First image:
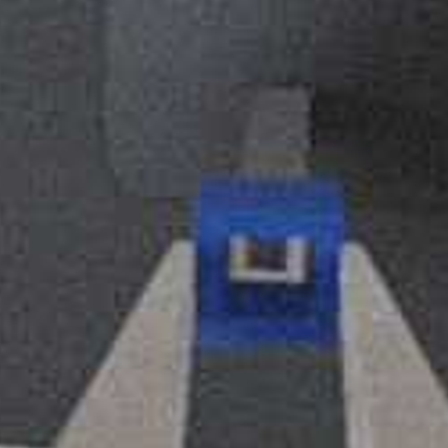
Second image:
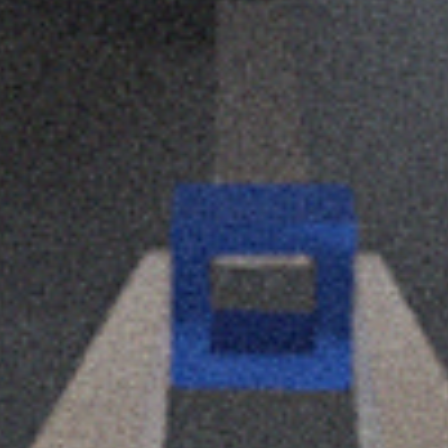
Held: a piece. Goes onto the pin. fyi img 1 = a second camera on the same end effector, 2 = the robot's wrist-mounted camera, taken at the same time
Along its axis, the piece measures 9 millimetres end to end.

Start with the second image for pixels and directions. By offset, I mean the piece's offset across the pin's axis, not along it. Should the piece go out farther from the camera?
No
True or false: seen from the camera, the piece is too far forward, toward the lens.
False
